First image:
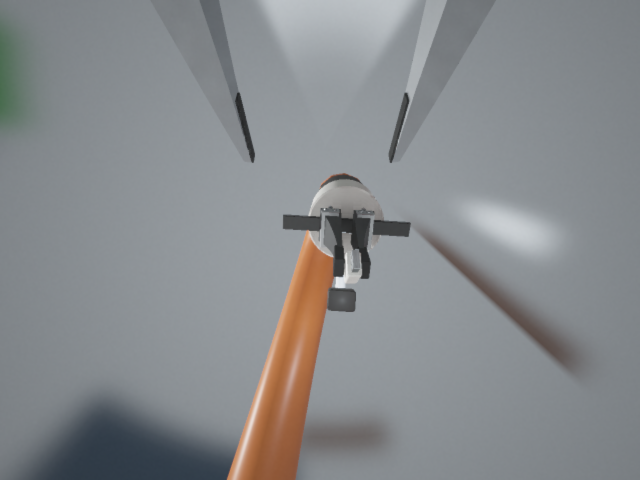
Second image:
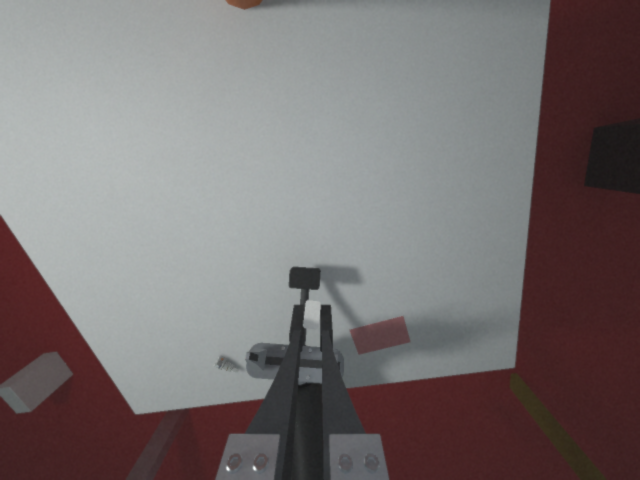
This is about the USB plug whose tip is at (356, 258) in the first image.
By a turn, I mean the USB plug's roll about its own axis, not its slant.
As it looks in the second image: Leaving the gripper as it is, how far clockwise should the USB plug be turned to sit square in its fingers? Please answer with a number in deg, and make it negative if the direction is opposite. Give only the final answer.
-6
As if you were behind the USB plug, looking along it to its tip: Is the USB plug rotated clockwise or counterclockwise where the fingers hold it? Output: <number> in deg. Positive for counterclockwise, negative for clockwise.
-6
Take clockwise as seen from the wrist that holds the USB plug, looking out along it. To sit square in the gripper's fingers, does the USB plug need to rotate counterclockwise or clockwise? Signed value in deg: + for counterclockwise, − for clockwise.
6
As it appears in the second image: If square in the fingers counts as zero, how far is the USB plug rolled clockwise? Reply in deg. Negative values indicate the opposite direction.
6
